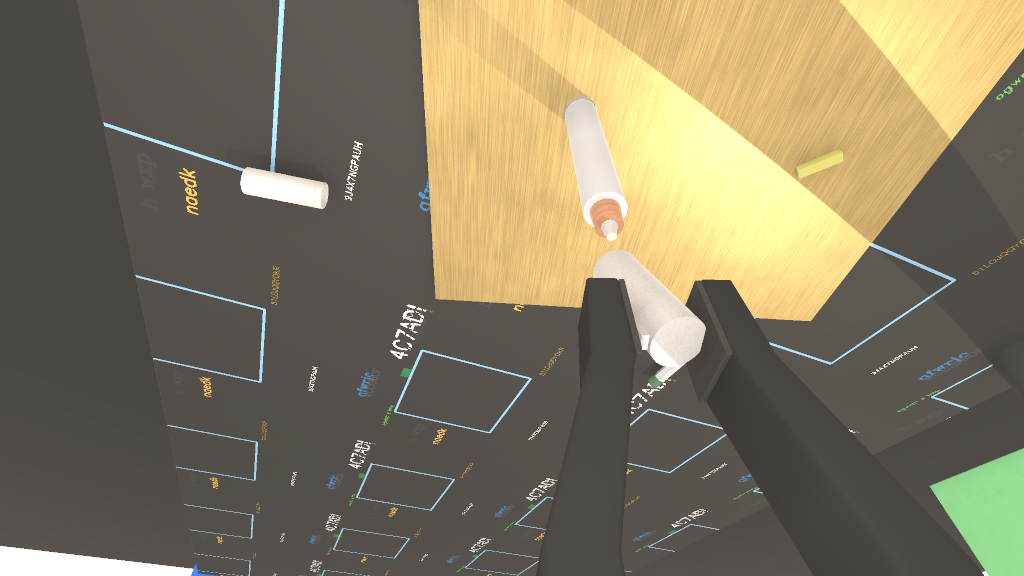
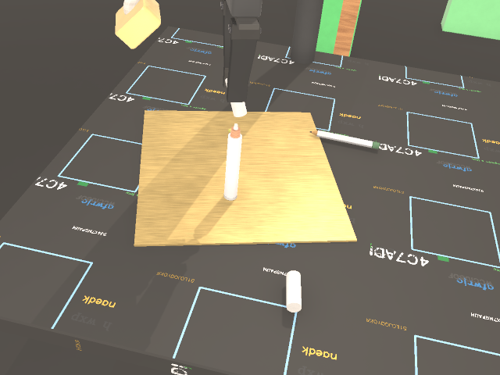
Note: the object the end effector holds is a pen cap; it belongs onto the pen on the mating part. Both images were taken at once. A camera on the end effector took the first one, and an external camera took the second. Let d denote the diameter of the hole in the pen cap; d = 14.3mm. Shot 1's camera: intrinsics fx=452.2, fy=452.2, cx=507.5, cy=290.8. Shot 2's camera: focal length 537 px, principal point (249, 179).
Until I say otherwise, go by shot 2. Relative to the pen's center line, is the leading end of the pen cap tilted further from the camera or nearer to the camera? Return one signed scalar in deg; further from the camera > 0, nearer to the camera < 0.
-8
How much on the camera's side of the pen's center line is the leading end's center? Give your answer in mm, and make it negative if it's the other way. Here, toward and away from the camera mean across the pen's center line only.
-0.3
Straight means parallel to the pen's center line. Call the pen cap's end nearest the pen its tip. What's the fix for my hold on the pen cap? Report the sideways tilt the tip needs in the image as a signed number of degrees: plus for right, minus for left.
-17°
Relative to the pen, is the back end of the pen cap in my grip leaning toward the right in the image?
No
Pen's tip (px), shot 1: (611, 236)
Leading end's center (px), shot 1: (614, 270)
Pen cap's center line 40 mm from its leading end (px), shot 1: (666, 328)
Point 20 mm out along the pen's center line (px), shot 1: (620, 271)
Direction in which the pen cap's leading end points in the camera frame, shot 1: [-0.18, -0.47, 0.87]
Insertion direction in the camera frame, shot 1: [0.01, -0.69, 0.73]
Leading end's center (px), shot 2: (240, 114)
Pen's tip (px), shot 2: (236, 124)
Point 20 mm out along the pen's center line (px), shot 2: (237, 110)
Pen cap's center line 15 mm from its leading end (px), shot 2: (237, 103)
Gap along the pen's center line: 14.6 mm
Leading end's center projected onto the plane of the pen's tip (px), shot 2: (239, 124)
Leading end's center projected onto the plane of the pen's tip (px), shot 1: (608, 245)
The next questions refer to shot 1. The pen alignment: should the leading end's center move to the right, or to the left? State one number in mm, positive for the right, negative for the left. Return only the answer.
2.0
